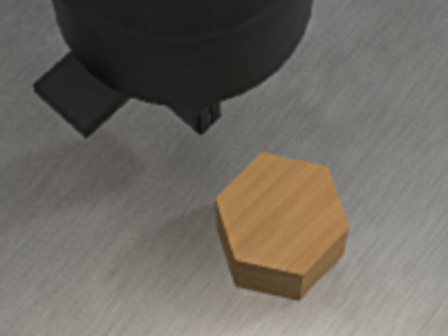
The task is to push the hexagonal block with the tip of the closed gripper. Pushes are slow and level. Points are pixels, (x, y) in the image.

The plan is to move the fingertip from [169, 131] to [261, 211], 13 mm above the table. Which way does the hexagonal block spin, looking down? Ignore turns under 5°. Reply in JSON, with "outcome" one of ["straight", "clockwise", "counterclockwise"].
{"outcome": "straight"}
